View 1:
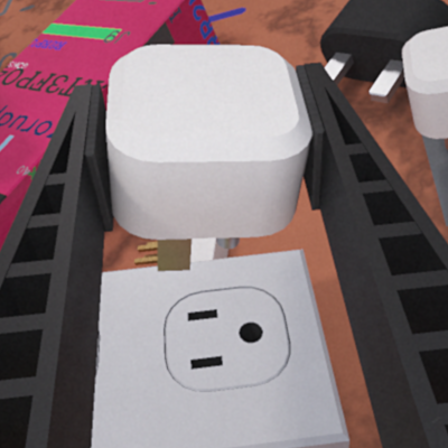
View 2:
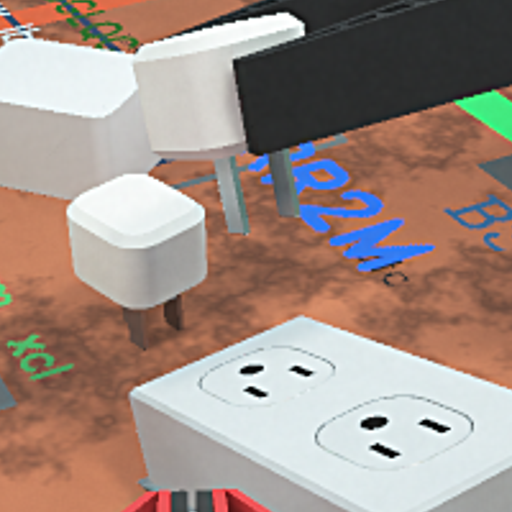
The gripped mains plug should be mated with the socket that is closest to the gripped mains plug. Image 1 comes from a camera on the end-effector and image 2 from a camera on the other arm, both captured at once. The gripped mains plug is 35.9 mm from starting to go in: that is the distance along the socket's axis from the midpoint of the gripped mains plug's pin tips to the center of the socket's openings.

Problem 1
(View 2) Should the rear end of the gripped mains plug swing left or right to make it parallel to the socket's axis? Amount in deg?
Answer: right, 1°

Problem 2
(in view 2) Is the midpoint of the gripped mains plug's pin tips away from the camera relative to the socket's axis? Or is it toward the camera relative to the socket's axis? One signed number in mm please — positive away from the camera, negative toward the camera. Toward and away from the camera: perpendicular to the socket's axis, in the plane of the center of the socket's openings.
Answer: -2.6

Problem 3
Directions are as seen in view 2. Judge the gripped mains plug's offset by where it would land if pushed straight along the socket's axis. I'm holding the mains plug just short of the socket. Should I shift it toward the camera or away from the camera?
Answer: I should shift it away from the camera.

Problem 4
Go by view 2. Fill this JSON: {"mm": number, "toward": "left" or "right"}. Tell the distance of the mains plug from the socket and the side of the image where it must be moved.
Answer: {"mm": 3.0, "toward": "left"}

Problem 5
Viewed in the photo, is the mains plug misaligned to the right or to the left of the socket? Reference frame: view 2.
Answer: Right

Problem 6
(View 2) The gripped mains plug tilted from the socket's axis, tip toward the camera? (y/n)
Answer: yes

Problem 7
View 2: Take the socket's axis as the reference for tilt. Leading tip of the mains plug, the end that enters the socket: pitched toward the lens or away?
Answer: Toward the lens
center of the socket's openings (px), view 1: [226, 335]
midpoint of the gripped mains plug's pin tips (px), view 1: [198, 241]
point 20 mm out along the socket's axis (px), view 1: [221, 283]
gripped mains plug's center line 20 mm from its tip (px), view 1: [203, 171]
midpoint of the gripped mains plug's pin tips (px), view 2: [252, 224]
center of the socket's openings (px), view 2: [265, 375]
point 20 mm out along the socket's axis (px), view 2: [250, 293]
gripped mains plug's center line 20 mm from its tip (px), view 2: [232, 128]
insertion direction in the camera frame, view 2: [0.19, 0.85, 0.48]
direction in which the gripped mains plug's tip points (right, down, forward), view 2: [0.22, 0.90, 0.37]
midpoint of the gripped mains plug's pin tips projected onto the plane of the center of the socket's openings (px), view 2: [279, 378]
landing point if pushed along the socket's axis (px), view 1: [210, 342]
